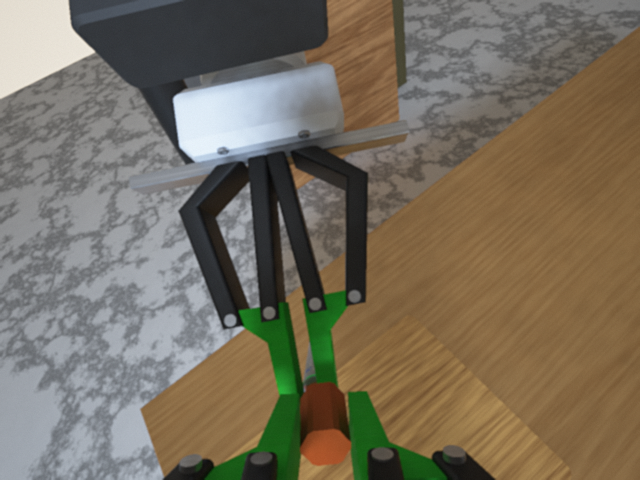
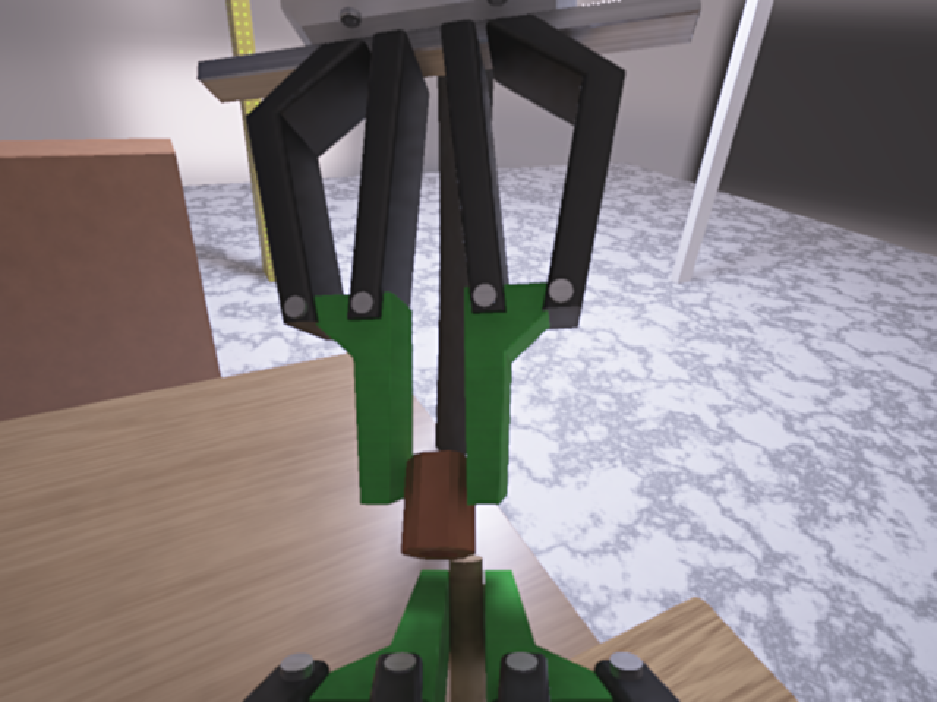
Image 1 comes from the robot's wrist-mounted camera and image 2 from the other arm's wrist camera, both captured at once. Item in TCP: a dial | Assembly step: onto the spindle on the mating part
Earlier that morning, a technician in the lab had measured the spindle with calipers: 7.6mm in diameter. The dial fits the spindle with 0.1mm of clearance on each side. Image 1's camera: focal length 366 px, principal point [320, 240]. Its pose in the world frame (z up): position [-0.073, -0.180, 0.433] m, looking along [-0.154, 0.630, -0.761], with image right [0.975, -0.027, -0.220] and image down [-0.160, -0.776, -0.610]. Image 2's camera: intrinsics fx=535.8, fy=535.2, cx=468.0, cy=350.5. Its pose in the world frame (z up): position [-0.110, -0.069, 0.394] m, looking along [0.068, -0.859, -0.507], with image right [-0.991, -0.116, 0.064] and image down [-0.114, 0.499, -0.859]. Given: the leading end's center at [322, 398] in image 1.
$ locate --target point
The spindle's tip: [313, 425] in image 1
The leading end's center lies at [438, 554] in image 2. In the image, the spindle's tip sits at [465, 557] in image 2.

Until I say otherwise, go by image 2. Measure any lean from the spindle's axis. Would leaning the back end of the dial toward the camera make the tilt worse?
No
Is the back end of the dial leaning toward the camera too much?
No
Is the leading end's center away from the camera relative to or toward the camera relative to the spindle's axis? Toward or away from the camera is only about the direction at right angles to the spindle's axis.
toward
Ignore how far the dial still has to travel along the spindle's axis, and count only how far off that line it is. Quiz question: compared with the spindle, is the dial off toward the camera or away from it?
Toward it
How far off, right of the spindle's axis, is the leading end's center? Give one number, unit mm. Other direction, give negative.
-5.9
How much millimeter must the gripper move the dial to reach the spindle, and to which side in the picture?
5.9 mm to the right
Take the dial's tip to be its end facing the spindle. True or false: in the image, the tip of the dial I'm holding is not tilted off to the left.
False
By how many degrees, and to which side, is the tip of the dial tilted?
2° to the left
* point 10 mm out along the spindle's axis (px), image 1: [312, 440]
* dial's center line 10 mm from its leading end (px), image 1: [324, 421]
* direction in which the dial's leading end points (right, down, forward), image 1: [-0.04, -0.35, 0.93]
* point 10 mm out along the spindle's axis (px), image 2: [465, 511]
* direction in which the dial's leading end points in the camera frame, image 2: [0.00, 0.86, -0.50]
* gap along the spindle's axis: 3.0 mm
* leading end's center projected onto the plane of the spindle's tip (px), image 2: [438, 569]
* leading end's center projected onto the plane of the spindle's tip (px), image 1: [322, 395]
